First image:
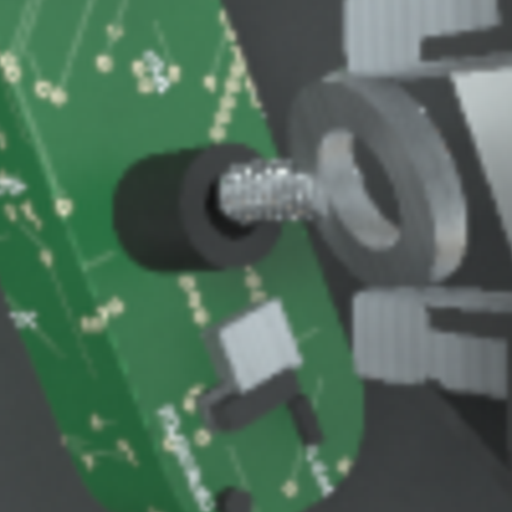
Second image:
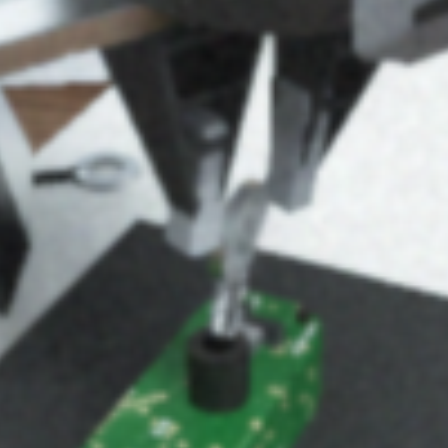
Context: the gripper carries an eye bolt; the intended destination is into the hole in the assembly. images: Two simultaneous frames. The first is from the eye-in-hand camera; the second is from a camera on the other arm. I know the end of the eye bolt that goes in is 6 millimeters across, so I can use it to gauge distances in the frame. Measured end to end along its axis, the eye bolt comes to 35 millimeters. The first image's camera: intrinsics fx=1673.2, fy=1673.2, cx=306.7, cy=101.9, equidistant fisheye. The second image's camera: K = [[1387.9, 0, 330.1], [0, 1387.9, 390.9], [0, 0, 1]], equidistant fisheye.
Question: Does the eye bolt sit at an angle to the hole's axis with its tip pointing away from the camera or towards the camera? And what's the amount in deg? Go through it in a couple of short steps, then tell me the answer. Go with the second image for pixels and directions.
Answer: If it were straight, the eye bolt would be seen about 55° from end-on
It's seen about 50° from end-on
Its tail end leans 55 - 50 = 5° towards the camera, so its tip points away from the camera
=> away, 5 degrees

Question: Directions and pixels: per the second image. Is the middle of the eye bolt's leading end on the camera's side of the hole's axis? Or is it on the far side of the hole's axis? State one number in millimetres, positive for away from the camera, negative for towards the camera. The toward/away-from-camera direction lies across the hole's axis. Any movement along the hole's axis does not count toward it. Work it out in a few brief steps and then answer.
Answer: The second image: tip at x=223, y=328, hole at x=218, y=343
The first image: tip at x=244, y=192, hole at x=233, y=205
Let g be the gap along the axis, d the offset away from the second image's camera, and s the offset to the right in the second image
s ≈ 1.0 mm
In the second image it looks 3.0 mm out along the axis: 0.81 g + 0.59 d = 3.0
In the first image it looks -1.1 mm across the axis (down is positive): 0.74 d + 0.67 s = -1.1
Solving: g = 5.4 mm, d = -2.4 mm
=> -2.4

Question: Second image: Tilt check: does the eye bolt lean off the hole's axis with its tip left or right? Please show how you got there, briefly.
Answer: Tip at x=223, y=328
30 mm back along its center line: x=243, y=206
If it were straight, that would be at x=223, y=198
The difference has a component of 19.3 px right
At about 5.32 px/mm, that's 19.3 / 5.32 = 3.6 mm
Its tail end leans asin(3.6 / 30) = 7° that way, so its tip points left
=> left
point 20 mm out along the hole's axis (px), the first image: x=356, y=191
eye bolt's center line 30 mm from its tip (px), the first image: x=409, y=179
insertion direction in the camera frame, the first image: [-0.61, 0.11, 0.78]
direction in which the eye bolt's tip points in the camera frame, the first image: [-0.49, 0.08, 0.87]
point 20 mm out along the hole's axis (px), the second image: x=218, y=260
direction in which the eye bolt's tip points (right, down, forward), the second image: [-0.17, 0.73, 0.66]
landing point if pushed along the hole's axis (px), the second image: x=223, y=350
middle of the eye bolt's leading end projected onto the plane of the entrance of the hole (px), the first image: x=213, y=196
